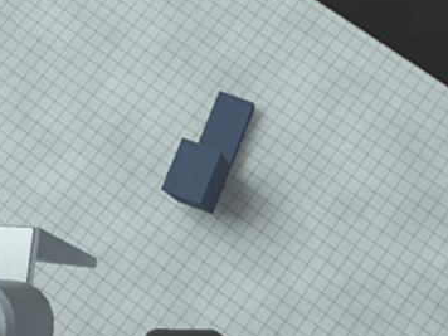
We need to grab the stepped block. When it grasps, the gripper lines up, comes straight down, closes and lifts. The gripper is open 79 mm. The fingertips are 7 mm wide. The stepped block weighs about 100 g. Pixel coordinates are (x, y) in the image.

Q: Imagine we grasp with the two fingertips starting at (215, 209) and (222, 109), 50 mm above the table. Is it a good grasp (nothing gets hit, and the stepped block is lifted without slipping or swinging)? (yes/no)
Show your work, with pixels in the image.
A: Way in: clear.
The fingers overlap it by 15 mm from their tips.
They only catch its edge, so the first finger pushes it aside.
Answer: no
